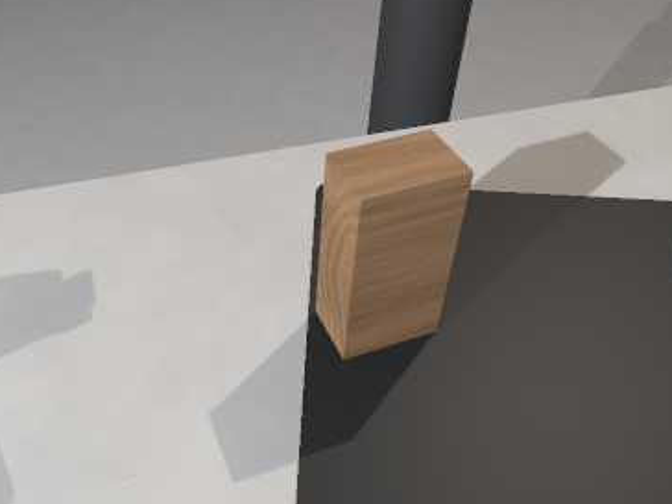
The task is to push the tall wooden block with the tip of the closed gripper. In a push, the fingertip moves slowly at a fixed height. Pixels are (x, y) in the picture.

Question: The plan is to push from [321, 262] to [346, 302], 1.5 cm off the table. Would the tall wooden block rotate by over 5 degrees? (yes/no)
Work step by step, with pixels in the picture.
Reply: In the picture, it goes mostly down.
The center of mass is at [385, 249]. Projected to the push's height, it's at [377, 300].
The push's line passes left of the center of mass.
Pushing down, left of the center of mass, turns it counterclockwise.
Answer: yes
